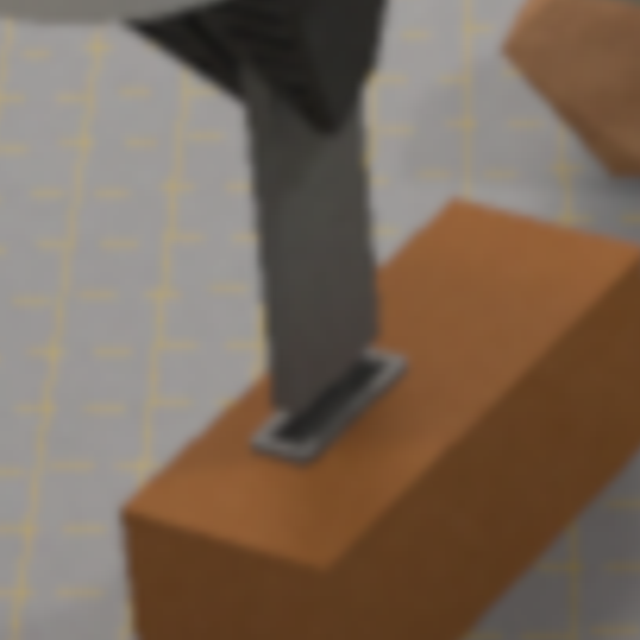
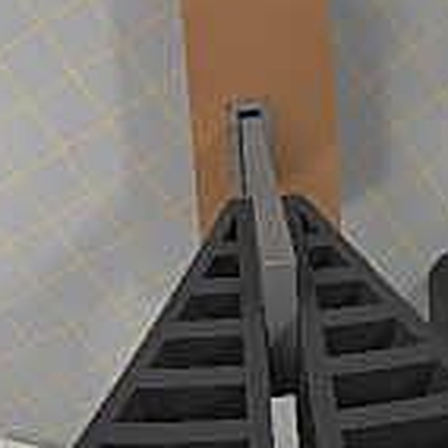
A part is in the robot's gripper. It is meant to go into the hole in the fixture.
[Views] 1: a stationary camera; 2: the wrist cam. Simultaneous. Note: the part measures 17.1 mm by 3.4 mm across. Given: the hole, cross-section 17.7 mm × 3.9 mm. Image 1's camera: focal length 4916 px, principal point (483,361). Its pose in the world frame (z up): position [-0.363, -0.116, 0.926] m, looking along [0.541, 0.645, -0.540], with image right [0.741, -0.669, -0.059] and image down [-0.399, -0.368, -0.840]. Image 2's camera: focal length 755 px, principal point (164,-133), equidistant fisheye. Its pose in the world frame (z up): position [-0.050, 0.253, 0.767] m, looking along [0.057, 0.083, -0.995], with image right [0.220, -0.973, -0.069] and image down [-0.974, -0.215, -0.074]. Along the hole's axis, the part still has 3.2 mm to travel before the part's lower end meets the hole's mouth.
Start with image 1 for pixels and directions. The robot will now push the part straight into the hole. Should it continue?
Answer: Yes. It's lined up and straight, so guide it straight in.
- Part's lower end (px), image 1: (327,373)
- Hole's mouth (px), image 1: (329,399)
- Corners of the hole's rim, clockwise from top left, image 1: (270,436), (356,354), (387,363), (301,445)
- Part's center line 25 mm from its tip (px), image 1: (310,173)
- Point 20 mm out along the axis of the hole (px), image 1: (314,240)
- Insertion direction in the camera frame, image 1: [0.06, 0.84, 0.54]
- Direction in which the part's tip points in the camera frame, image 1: [0.05, 0.84, 0.54]
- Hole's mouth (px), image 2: (252,158)
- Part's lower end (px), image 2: (253,164)
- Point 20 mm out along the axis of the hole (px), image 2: (258,198)
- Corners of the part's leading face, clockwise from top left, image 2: (240,118), (260,116), (265,207), (246,209)
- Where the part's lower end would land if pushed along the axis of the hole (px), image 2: (252,158)
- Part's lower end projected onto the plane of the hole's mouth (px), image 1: (329,399)
